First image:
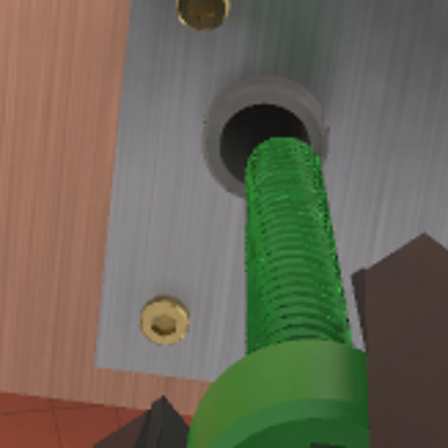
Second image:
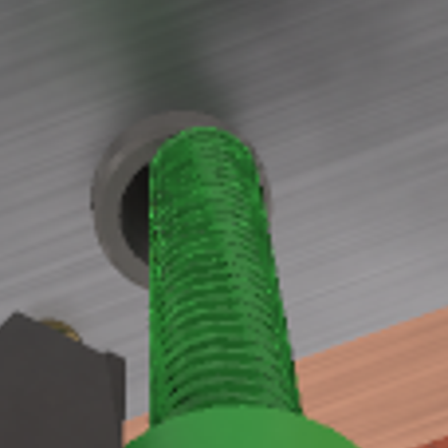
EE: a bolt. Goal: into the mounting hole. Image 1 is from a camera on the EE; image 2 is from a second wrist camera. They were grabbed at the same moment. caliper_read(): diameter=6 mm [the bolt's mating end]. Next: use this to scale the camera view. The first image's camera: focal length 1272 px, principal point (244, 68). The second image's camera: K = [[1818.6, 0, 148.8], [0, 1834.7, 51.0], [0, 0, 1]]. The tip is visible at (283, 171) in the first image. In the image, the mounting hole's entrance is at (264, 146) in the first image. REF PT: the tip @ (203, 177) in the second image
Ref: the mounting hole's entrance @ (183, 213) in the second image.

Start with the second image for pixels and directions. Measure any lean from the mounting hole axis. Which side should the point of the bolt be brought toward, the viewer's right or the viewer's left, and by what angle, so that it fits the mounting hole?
The viewer's left, 4°
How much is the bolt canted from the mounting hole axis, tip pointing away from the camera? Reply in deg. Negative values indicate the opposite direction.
1
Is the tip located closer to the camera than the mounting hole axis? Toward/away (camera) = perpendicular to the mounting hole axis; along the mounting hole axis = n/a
yes
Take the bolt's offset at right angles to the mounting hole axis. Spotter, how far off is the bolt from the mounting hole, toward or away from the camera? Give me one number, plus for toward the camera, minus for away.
+1.8 mm
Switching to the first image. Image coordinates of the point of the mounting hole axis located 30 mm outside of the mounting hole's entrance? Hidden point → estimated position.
(255, 348)
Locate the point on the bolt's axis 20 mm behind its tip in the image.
(293, 278)
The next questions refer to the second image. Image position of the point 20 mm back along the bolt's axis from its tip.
(217, 326)
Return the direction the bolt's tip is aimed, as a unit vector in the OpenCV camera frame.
[0.00, -0.25, 0.97]
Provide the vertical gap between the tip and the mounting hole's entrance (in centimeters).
0.03
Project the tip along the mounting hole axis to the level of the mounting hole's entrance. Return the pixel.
(203, 175)
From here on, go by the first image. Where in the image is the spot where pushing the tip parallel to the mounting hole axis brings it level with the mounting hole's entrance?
(283, 169)
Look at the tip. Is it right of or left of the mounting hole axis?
right
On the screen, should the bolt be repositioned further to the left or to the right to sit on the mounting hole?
It should be repositioned further to the left.
